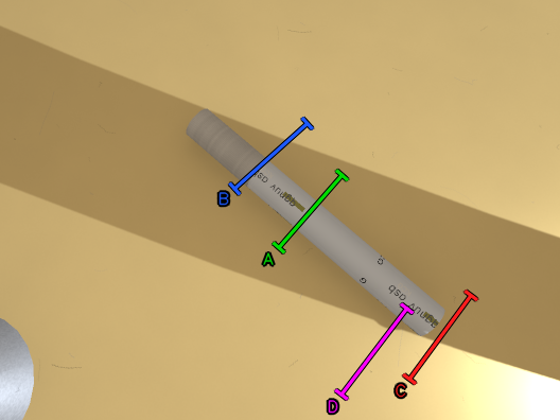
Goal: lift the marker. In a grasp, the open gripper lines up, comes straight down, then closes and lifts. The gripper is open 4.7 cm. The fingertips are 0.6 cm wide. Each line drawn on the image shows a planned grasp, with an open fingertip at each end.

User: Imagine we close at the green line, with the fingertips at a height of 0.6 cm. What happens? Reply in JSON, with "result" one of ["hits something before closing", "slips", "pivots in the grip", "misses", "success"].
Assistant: {"result": "success"}
